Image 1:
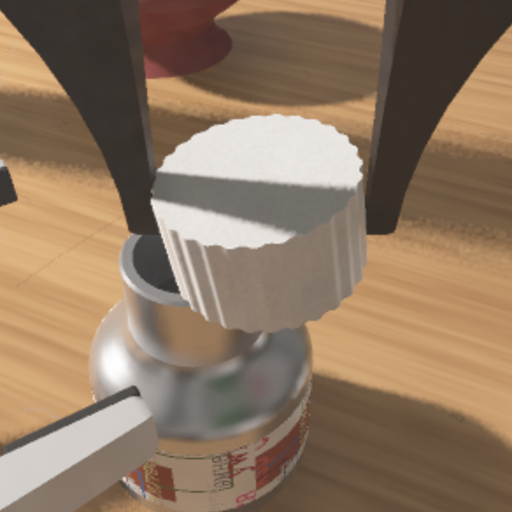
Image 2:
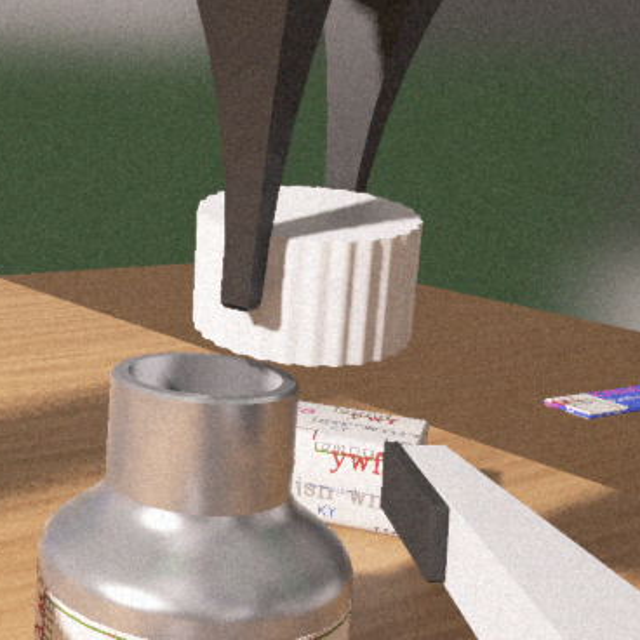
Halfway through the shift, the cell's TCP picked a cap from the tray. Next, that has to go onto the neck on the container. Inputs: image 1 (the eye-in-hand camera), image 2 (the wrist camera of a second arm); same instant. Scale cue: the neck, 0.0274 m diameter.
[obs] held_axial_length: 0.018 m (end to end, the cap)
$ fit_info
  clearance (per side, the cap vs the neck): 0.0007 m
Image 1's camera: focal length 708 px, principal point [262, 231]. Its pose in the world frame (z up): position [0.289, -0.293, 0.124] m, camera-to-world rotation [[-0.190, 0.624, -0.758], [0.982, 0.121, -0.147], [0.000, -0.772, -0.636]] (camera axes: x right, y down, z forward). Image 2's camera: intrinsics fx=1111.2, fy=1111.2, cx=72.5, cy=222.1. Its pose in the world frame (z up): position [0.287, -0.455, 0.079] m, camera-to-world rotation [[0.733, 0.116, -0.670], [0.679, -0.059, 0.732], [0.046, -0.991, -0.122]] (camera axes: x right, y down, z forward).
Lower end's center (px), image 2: [300, 325]
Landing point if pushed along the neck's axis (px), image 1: [270, 285]
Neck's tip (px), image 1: [193, 251]
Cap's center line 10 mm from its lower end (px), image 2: [304, 262]
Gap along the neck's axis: 6.4 mm
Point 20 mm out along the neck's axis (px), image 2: [212, 238]
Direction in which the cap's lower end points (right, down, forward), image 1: [0.14, 0.73, 0.67]
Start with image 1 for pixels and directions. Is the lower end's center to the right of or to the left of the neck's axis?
Right
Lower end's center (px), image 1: [270, 257]
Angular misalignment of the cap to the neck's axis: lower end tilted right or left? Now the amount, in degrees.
8 deg right
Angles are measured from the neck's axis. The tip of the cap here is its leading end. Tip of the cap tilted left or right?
Right
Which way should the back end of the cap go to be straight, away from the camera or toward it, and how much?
Away from the camera, 2 degrees.
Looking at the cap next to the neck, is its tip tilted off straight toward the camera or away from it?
Its tip is tilted off away from the camera.
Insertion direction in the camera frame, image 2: [-0.05, 0.99, 0.12]
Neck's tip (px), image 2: [204, 374]
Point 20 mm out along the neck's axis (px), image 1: [186, 160]
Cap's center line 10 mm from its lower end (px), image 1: [262, 213]
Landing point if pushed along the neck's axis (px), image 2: [297, 366]
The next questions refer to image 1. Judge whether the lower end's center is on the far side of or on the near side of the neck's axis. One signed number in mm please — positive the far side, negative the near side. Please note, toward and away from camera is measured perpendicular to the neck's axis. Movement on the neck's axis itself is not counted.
-9.8
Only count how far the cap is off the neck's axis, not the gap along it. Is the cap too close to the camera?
Yes.
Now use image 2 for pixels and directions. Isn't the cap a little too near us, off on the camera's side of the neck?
No
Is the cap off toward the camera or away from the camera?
away from the camera
